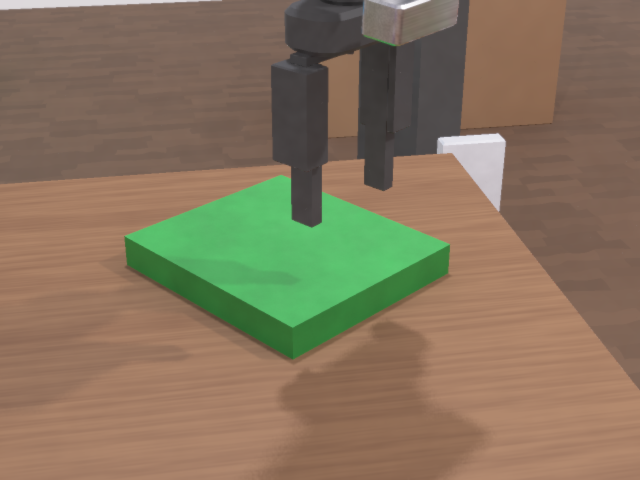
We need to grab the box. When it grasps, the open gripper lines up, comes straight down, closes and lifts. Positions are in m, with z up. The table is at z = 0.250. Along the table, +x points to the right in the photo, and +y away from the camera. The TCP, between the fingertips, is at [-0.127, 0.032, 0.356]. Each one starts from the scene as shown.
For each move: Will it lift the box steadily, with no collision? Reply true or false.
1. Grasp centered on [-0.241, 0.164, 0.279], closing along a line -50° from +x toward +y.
false
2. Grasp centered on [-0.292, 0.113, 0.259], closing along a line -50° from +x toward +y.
false
